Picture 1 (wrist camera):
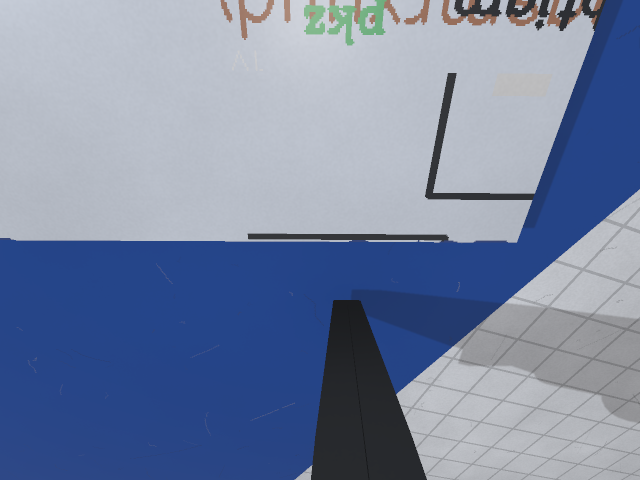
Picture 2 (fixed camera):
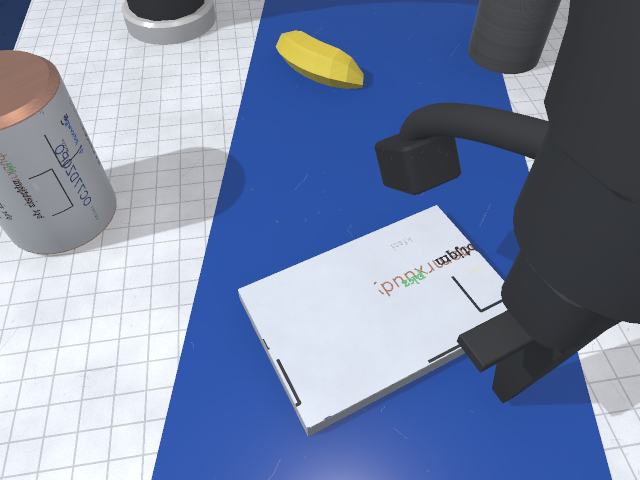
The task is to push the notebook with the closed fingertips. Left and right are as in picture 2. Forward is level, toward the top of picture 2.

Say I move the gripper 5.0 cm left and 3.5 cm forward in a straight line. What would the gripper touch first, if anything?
The notebook
